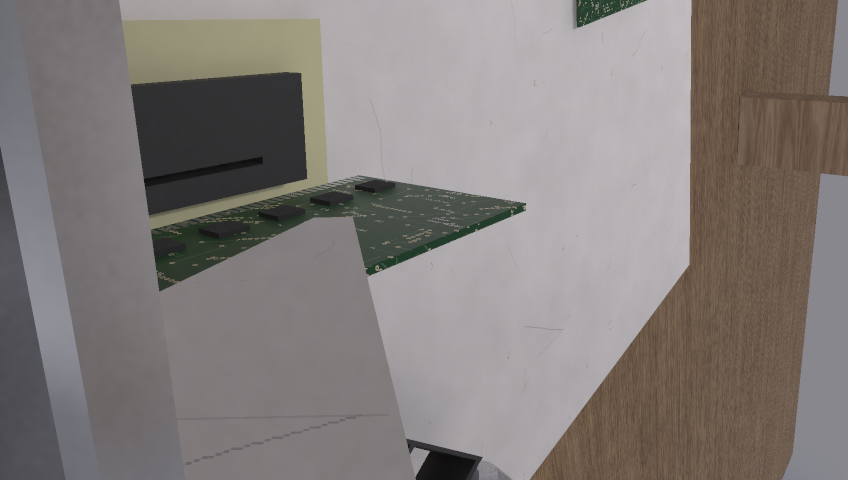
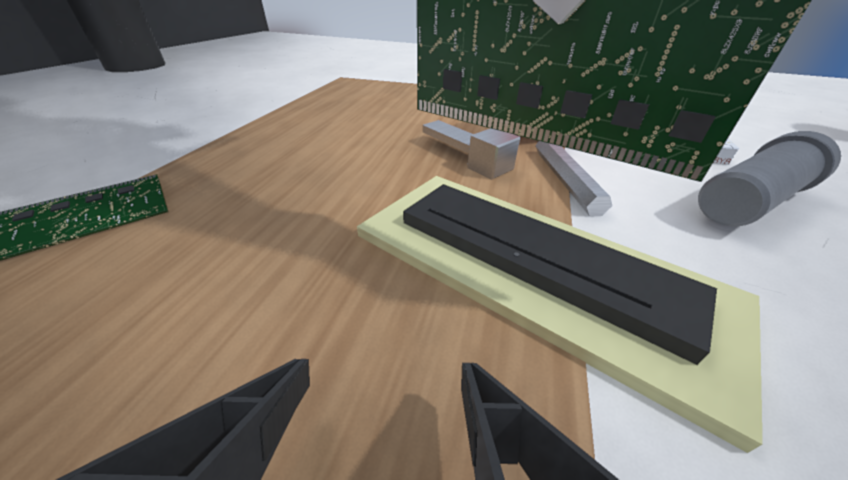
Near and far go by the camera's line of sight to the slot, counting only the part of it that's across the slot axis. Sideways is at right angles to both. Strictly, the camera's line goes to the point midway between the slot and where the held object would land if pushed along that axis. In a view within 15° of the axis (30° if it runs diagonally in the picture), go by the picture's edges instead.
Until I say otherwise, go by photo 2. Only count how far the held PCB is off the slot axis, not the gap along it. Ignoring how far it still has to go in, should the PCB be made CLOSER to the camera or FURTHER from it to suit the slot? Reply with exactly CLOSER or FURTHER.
CLOSER
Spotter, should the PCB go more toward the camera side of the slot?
Yes
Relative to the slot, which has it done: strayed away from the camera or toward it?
away
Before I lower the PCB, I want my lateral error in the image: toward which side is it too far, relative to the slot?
The left.
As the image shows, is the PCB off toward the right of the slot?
No
